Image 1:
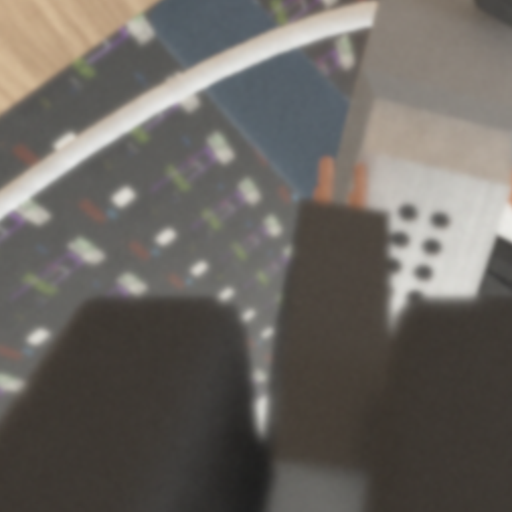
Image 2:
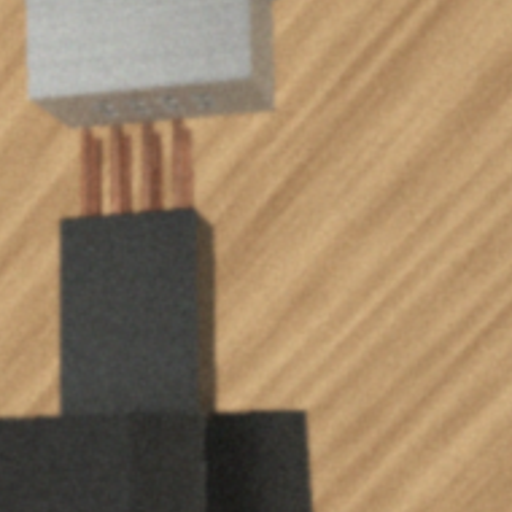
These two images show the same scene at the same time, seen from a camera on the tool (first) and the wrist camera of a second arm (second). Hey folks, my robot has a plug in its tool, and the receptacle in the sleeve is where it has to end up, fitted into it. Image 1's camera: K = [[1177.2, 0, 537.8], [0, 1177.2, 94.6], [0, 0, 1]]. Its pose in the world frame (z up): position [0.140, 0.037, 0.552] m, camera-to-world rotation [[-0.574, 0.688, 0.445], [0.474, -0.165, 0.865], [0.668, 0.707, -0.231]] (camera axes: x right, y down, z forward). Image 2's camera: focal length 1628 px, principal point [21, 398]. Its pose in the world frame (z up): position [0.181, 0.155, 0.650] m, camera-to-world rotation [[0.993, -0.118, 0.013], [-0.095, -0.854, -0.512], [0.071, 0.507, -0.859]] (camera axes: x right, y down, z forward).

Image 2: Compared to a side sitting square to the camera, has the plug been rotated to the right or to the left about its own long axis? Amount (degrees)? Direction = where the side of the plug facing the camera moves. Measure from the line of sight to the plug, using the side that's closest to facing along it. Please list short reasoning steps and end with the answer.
Across its tip, its midline runs from [87, 135] to [187, 124]
Square to the camera, that would run from [84, 130] to [189, 129]
So it's rolled about 16° to the left
=> 16 degrees left
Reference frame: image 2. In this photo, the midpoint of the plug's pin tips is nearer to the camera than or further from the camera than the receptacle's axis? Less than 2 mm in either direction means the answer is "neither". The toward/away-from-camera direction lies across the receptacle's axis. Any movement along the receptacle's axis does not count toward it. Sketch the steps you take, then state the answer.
Image 2: tip at [136, 130], receptacle at [154, 105]
Image 1: tip at [335, 207], receptacle at [411, 256]
Let g be the gap along the axis, d the offset away from image 2's camera, and s the offset to the right in image 2
s ≈ -1.5 mm
In image 2 it looks 1.9 mm out along the axis: 0.98 g + 0.22 d = 1.9
In image 1 it looks -6.1 mm across the axis (right is positive): -0.93 d - 0.37 s = -6.1
Solving: g = 0.3 mm, d = 7.2 mm
=> Further
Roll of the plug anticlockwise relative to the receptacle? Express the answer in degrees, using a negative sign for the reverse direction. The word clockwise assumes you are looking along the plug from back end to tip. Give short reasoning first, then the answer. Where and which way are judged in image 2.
Across its tip, its midline runs from [87, 135] to [187, 124]
Matched to the receptacle, that would run from [86, 134] to [187, 125]
So it's rolled about 2° anticlockwise
=> 2
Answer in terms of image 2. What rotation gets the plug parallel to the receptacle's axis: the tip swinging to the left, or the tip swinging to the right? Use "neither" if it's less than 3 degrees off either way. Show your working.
Tip at [136, 130]
20 mm back along its center line: [138, 375]
If it were straight, that would be at [143, 378]
The difference has a component of 4.7 px to the left
At about 12.63 px/mm, that's 4.7 / 12.63 = 0.4 mm
Its back end leans asin(0.4 / 20) = 1° that way, so its tip points to the right
=> neither
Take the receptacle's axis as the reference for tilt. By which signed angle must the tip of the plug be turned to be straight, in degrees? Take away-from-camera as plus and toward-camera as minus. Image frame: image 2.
-5°
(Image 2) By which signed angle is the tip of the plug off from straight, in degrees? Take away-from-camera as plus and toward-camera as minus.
+5°
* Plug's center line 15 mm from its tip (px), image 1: [327, 338]
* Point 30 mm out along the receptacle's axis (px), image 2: [165, 500]
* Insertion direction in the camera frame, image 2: [-0.02, -1.00, 0.04]
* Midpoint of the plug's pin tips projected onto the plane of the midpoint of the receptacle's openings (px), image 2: [136, 125]
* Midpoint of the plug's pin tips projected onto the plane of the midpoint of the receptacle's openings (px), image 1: [335, 205]
